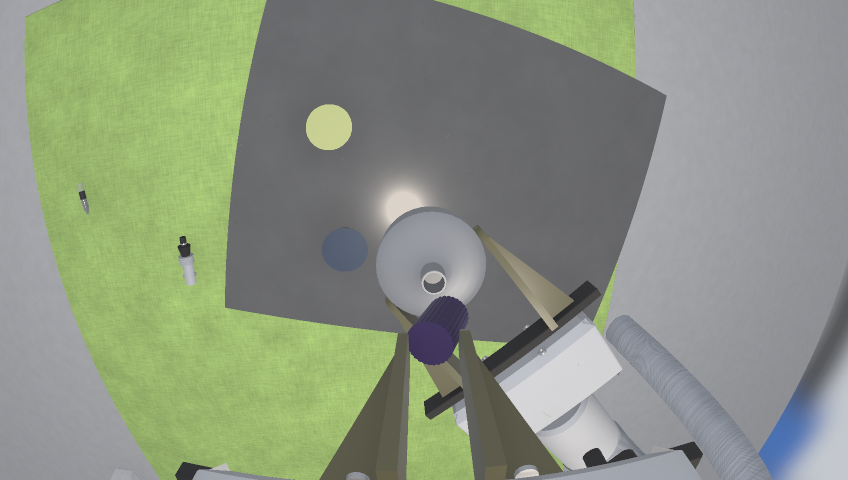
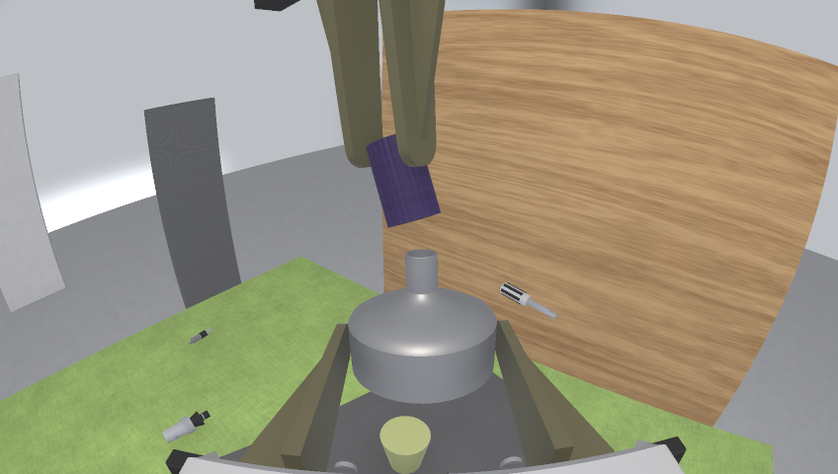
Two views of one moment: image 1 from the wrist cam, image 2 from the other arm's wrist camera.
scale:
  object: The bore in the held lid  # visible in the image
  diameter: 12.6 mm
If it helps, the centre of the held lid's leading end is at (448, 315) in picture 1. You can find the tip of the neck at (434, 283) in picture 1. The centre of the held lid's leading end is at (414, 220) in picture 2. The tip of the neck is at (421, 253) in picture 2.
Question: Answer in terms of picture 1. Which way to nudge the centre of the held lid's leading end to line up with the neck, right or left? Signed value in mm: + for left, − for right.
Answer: 3.3
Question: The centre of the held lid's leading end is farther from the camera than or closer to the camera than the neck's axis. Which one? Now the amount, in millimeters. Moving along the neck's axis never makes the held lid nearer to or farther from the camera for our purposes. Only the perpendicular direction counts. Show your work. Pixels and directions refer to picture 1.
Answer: Picture 1: leading end at (448, 315), neck at (434, 283)
Picture 2: leading end at (414, 220), neck at (421, 253)
Let g be the gap along the axis, d the offset away from picture 1's camera, and s the offset to the right in picture 1
s ≈ 3.3 mm
In picture 1 it looks 14.7 mm out along the axis: 0.33 g + 0.94 d - 0.03 s = 14.7
In picture 2 it looks 10.8 mm out along the axis: 0.96 g - 0.24 d - 0.13 s = 10.8
Solving: g = 14.4 mm, d = 10.7 mm
Final answer: farther, 10.7 mm
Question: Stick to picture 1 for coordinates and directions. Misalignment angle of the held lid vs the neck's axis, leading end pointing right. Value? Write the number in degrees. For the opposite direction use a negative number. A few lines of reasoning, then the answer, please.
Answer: Leading end at (448, 315)
20 mm back along its center line: (435, 335)
If it were straight, that would be at (452, 336)
The difference has a component of 17.0 px left
At about 2.64 px/mm, that's 17.0 / 2.64 = 6.4 mm
Its back end leans asin(6.4 / 20) = 19° that way, so its leading end points right
Final answer: 19
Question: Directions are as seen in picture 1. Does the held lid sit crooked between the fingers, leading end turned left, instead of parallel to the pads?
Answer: no
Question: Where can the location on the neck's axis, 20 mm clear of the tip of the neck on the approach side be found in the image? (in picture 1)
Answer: (436, 299)
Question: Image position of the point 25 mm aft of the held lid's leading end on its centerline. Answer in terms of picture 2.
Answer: (393, 148)
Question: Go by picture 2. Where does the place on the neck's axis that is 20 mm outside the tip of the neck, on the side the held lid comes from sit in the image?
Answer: (420, 198)
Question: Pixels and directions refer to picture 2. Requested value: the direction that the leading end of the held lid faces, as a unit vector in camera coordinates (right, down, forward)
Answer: [0.27, 0.96, 0.02]
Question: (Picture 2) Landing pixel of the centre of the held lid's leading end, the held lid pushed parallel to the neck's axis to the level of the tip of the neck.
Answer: (415, 262)
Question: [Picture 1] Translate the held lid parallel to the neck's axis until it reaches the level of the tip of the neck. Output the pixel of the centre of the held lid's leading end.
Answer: (445, 303)
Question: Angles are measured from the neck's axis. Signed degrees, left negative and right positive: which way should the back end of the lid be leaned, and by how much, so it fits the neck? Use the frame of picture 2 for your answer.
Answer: +15°
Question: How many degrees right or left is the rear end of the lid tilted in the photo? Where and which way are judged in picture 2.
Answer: 15° left.
